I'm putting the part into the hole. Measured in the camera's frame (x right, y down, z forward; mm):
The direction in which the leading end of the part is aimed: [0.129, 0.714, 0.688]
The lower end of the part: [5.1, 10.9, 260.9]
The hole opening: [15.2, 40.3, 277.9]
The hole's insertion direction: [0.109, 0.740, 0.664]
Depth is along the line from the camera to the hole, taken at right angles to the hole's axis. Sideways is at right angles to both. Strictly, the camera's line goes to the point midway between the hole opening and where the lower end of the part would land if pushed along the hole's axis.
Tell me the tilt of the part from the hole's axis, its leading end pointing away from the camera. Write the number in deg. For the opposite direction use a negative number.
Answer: 2

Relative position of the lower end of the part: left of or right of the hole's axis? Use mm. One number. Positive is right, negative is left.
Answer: -6.0

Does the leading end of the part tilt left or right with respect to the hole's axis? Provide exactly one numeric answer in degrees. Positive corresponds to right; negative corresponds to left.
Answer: 1

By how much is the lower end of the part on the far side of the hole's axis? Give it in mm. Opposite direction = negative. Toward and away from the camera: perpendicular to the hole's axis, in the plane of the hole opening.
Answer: 7.3
